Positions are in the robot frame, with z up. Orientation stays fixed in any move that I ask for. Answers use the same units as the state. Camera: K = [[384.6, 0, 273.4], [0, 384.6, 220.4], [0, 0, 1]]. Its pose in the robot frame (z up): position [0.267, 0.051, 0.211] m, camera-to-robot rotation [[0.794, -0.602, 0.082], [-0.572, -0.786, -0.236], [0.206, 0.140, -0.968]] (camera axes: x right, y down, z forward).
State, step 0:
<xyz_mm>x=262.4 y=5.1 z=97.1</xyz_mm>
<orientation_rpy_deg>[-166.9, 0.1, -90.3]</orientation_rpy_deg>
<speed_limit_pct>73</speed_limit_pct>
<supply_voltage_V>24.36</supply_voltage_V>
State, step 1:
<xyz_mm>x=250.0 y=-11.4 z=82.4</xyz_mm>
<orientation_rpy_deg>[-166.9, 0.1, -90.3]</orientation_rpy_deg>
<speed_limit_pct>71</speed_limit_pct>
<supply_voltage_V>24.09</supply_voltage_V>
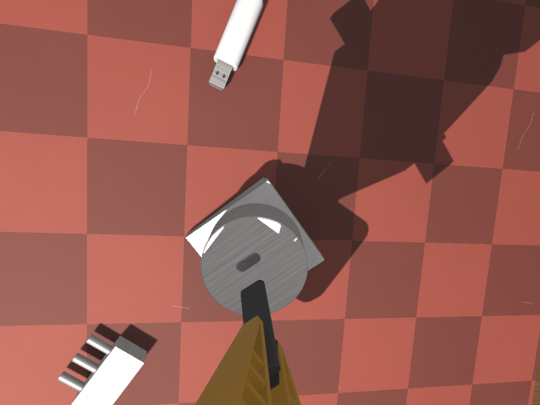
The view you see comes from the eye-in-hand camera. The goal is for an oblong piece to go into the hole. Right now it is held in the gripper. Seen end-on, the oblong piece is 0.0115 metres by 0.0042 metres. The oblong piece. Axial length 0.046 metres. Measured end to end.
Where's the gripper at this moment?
x=250.0 y=-11.4 z=82.4
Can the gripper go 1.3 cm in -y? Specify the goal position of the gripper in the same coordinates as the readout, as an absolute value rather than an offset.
x=250.0 y=-24.4 z=82.4
